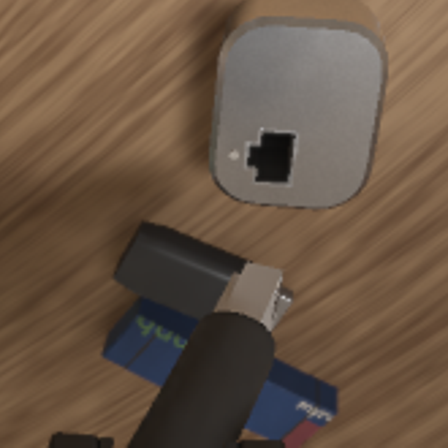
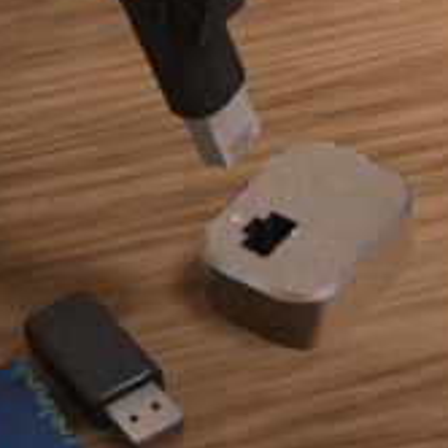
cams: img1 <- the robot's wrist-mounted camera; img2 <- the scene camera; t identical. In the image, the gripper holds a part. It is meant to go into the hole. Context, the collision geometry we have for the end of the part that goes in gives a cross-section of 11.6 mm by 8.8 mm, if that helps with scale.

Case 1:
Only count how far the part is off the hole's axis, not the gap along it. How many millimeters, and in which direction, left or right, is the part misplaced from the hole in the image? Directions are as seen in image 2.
5.8 mm, left
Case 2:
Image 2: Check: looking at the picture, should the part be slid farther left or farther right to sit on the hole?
Farther right
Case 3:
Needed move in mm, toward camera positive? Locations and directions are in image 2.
-6.8 mm
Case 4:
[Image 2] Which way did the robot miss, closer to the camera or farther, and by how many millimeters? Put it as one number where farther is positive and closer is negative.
-6.8 mm
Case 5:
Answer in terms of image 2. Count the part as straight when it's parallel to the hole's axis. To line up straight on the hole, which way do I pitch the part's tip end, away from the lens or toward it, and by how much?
Away from the lens, 4°
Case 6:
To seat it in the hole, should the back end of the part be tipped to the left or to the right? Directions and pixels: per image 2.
right
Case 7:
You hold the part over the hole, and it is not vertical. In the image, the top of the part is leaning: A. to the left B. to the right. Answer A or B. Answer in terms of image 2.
A
